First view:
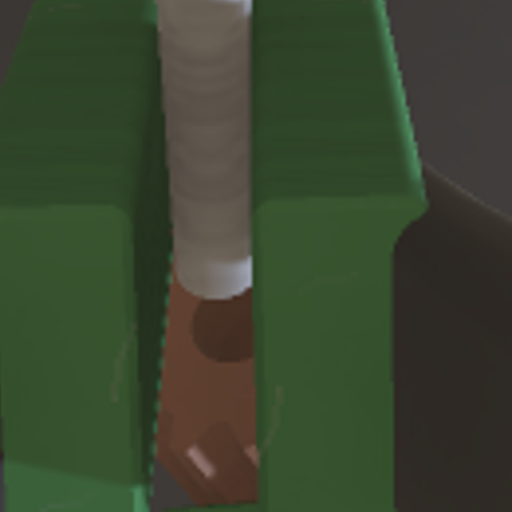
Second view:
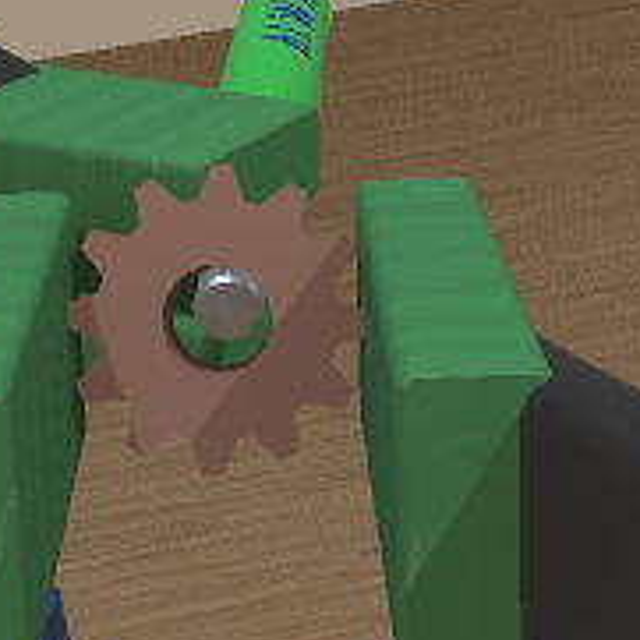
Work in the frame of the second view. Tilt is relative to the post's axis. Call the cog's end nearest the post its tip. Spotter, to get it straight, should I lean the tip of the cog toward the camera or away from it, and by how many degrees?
Toward the camera, 21.9°

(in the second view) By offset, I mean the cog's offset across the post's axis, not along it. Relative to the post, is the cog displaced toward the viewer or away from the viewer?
Toward the viewer

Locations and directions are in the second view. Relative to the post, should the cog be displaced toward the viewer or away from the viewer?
Away from the viewer
